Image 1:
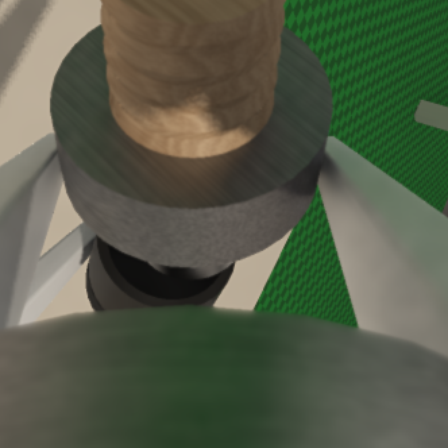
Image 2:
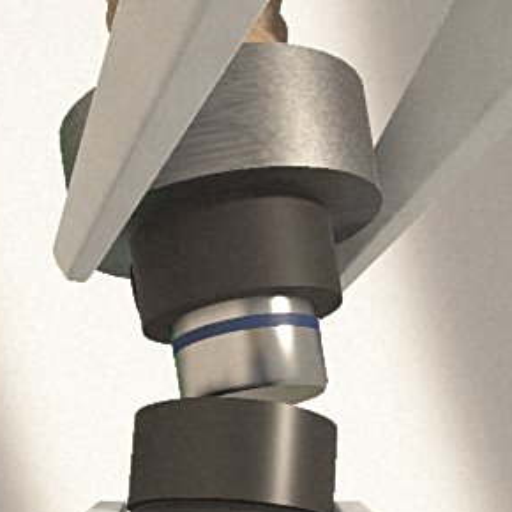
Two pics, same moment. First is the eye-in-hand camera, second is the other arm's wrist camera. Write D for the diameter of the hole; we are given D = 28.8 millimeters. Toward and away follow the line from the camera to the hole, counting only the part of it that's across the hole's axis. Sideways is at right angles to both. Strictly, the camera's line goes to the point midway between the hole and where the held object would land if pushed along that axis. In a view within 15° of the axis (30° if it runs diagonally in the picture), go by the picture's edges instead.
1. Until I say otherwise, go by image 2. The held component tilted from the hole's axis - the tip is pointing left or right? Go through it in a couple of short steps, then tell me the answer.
Tip at [255, 401]
50 mm back along its center line: [210, 117]
If it were straight, that would be at [273, 126]
The difference has a component of 62.5 px left
At about 5.73 px/mm, that's 62.5 / 5.73 = 10.9 mm
Its rear end leans asin(10.9 / 50) = 13° that way, so its tip points right
Answer: Right
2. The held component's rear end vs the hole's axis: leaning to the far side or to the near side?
Near side
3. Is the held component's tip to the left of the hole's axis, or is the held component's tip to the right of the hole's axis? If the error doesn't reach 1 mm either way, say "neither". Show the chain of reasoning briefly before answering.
Tip at [255, 401], hole at [236, 424]
Gap along the axis ≈ 5.0 mm
Pushed straight in, it lands at [253, 430]
Its miss has a component of 18.3 px right
Scale that way ≈ 5.97 px/mm
Offset = 18.3 / 5.97 = 3.1 mm
Answer: Right
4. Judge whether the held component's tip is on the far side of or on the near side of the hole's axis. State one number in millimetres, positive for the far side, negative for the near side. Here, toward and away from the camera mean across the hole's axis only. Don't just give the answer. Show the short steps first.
Image 2: tip at [255, 401], hole at [236, 424]
Image 1: tip at [190, 234], hole at [168, 243]
Let g be the gap along the axis, d the offset away from image 2's camera, and s the offset to the right in image 2
s ≈ 3.1 mm
In image 2 it looks 4.1 mm out along the axis: 0.97 g - 0.24 d = 4.1
In image 1 it looks 3.9 mm out along the axis: 0.49 g + 0.81 d - 0.33 s = 3.9
Solving: g = 5.0 mm, d = 3.1 mm
Answer: +3.1
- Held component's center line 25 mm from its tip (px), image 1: [190, 170]
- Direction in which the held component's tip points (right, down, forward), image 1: [-0.01, 0.63, 0.78]
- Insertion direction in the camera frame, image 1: [-0.24, 0.55, 0.80]
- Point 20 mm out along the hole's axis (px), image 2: [243, 309]
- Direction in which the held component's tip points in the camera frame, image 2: [0.15, 0.99, -0.05]
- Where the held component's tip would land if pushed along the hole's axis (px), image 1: [185, 244]
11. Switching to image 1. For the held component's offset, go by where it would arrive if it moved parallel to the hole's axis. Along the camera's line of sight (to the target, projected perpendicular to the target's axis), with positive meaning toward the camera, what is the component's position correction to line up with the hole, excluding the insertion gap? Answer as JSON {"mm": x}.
{"mm": 1.7}
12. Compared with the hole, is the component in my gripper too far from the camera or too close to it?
It's too far from the camera.
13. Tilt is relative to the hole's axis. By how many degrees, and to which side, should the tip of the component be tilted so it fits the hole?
14° to the left
